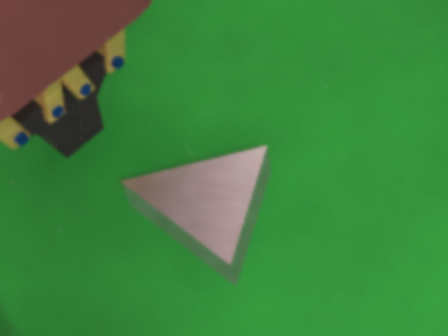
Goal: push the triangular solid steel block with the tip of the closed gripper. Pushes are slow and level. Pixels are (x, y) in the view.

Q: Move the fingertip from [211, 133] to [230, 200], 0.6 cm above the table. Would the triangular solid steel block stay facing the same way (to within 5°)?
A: No
